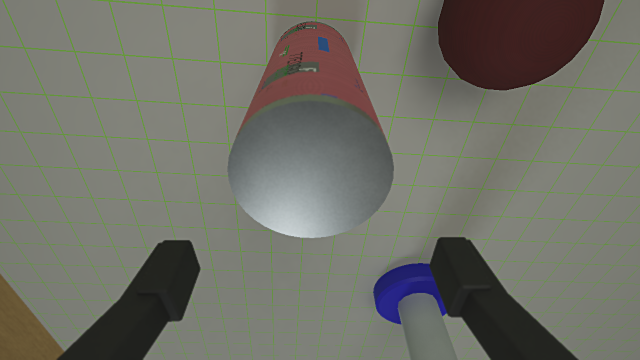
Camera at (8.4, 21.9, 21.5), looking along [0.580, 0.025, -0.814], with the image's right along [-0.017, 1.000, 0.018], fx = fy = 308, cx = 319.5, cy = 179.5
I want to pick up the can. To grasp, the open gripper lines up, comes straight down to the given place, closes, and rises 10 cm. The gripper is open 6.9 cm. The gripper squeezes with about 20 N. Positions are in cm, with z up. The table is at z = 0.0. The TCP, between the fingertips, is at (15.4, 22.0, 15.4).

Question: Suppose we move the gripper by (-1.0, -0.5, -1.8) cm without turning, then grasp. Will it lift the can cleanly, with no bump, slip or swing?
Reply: No.

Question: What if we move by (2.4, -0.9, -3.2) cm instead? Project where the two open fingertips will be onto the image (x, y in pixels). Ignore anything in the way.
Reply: (210, 235) and (374, 233)

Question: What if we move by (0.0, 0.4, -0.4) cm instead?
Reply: (214, 245) and (442, 243)

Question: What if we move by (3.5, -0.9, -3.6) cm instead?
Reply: (217, 245) and (369, 243)

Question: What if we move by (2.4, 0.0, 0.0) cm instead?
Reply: (212, 303) and (416, 300)

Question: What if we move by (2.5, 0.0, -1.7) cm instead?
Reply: (224, 264) and (403, 261)

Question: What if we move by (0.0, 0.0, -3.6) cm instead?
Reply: (225, 182) and (403, 181)

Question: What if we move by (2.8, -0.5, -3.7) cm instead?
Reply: (225, 233) and (381, 231)
